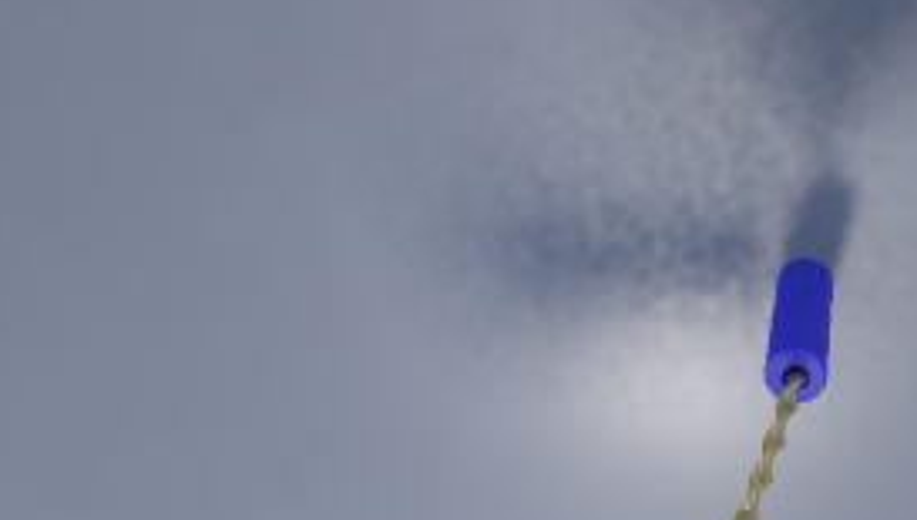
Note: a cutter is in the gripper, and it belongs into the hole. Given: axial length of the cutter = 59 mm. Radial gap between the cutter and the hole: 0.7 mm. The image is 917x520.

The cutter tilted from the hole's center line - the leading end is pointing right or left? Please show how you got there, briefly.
Leading end at [797, 377]
30 mm back along its center line: [751, 504]
If it were straight, that would be at [786, 494]
The difference has a component of 33.4 px left
At about 7.0 px/mm, that's 33.4 / 7.0 = 4.8 mm
Its back end leans asin(4.8 / 30) = 9° that way, so its leading end points right
=> Right
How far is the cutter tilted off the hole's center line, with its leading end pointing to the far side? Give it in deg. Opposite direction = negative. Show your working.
Leading end at [797, 377]
30 mm back along its center line: [751, 504]
If it were straight, that would be at [786, 494]
The difference has a component of 15.6 px to the far side
At about 5.45 px/mm, that's 15.6 / 5.45 = 2.9 mm
Its back end leans asin(2.9 / 30) = 6° that way, so its leading end points to the near side
=> -6
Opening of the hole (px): [795, 377]
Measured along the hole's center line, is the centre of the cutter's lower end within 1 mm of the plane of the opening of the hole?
Yes
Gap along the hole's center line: 0.5 mm
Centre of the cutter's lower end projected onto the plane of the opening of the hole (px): [797, 376]
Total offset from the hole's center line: 0.5 mm
